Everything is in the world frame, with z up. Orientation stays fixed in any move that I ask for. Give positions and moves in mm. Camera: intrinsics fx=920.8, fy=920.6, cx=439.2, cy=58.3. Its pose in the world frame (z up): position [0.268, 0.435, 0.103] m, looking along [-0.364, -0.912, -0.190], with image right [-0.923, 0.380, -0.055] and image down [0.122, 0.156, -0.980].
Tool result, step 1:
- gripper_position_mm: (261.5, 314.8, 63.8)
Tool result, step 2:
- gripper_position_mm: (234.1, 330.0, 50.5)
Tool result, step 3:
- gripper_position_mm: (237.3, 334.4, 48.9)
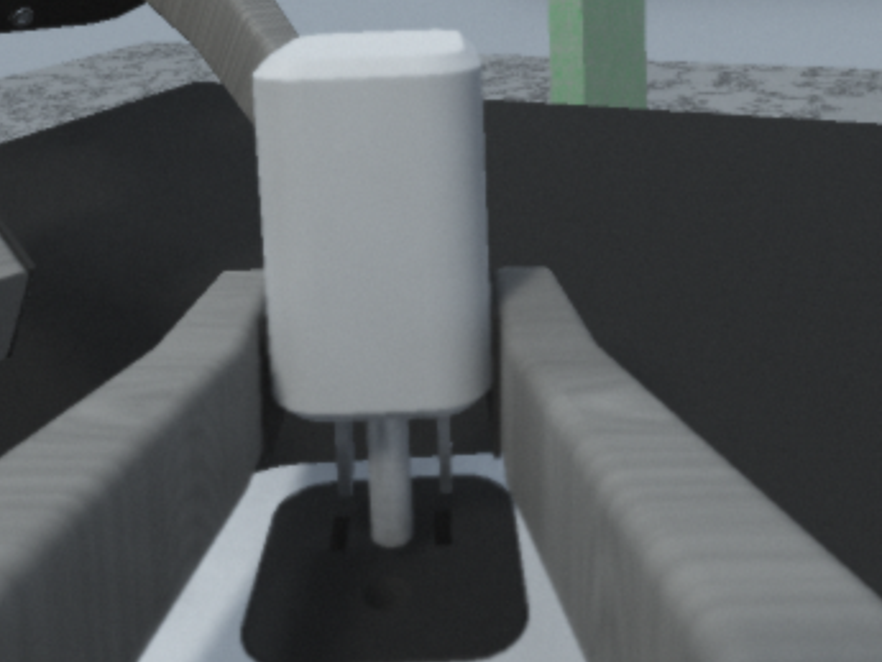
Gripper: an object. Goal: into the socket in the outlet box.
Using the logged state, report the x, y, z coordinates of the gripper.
(237.3, 334.4, 48.9)
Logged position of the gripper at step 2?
(234.1, 330.0, 50.5)
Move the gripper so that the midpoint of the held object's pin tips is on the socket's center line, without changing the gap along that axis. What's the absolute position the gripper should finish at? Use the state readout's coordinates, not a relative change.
(239.9, 339.3, 49.3)
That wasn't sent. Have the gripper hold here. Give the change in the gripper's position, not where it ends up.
(0.0, 0.0, 0.0)
